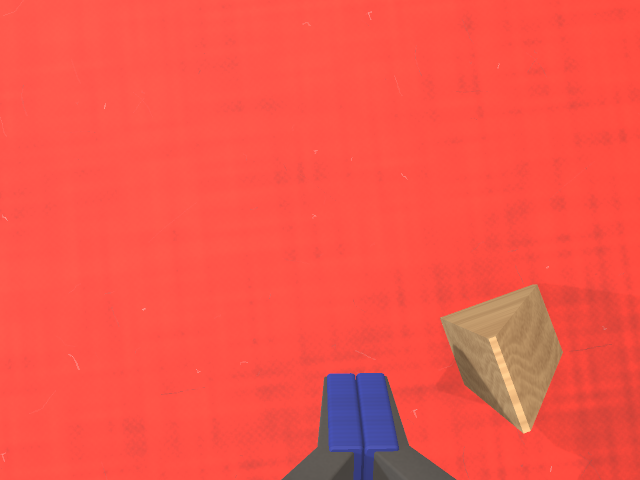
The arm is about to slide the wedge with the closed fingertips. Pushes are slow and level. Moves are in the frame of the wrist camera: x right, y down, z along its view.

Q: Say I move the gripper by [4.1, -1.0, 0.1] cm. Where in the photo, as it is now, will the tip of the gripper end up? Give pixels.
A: [490, 363]

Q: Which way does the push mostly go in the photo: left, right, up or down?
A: right

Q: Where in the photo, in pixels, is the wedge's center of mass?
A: [503, 347]

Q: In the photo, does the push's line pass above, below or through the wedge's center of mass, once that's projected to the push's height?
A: Through it

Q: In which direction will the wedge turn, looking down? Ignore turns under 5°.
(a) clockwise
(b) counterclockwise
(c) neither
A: c

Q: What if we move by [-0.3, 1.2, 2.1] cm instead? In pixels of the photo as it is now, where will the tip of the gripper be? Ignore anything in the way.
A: [341, 412]

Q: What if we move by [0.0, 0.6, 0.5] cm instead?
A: [353, 411]
